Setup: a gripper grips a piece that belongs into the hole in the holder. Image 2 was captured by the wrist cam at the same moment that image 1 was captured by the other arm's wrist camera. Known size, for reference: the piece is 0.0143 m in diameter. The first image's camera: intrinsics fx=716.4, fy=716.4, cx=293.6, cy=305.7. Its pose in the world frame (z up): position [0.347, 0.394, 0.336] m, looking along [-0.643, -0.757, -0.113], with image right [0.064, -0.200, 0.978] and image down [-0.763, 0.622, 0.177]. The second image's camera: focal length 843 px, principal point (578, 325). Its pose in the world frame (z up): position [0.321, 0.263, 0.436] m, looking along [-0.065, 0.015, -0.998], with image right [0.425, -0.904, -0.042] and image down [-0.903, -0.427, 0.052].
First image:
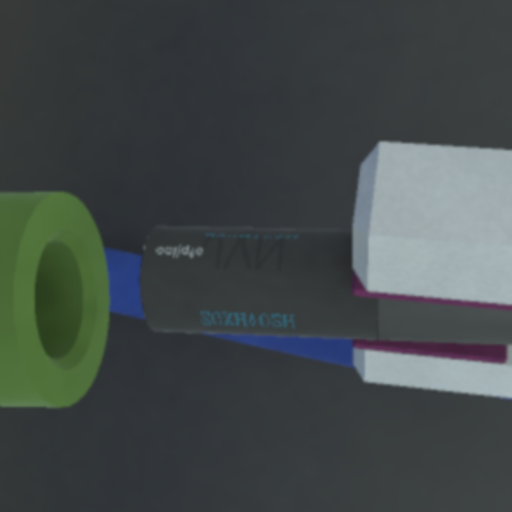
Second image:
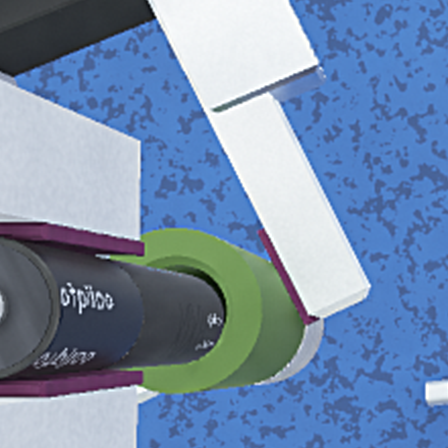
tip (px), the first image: (155, 278)
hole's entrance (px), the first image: (68, 299)
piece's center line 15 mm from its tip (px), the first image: (264, 281)
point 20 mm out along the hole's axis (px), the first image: (215, 299)
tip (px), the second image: (178, 318)
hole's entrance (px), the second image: (176, 310)
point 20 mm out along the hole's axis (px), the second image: (126, 302)
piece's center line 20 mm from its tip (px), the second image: (120, 315)
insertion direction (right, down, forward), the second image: [-0.11, 0.04, 0.99]
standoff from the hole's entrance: 10.8 mm
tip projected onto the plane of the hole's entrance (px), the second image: (201, 321)
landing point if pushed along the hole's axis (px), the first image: (79, 279)
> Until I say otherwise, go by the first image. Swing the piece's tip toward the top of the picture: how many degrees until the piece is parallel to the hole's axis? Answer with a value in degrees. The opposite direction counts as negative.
-2
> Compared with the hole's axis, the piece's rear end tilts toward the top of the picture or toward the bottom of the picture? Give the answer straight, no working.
down
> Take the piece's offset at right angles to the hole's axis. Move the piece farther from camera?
No
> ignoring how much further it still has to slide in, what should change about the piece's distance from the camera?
make it closer
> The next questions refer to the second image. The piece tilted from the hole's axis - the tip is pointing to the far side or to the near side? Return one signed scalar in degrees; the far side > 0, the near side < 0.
-1
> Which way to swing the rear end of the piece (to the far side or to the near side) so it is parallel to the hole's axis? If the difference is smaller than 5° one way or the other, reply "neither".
neither
